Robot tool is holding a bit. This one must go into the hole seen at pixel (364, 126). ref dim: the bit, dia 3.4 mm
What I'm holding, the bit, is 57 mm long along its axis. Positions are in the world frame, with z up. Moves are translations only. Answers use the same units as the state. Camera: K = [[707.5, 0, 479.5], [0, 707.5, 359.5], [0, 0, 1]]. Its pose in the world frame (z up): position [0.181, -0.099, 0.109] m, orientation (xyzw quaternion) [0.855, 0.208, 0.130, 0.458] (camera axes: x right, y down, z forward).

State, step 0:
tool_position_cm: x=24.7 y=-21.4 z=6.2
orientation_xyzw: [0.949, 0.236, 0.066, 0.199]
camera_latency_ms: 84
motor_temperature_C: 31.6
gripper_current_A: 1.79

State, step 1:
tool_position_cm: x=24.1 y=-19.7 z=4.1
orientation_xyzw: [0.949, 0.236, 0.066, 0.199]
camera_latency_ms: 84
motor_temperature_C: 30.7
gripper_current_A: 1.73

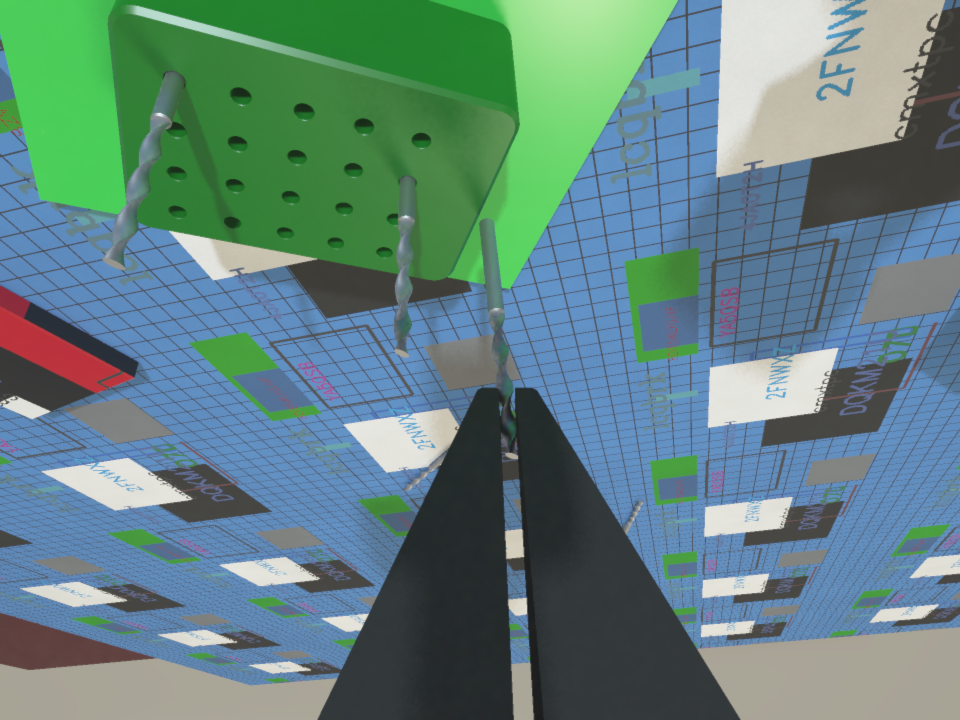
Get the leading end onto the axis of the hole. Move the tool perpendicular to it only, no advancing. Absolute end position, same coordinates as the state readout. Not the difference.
x=20.8 y=-18.6 z=4.1

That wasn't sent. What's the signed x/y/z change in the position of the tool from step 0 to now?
x=-0.6 y=1.7 z=-2.1

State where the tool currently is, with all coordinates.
x=24.1 y=-19.7 z=4.1
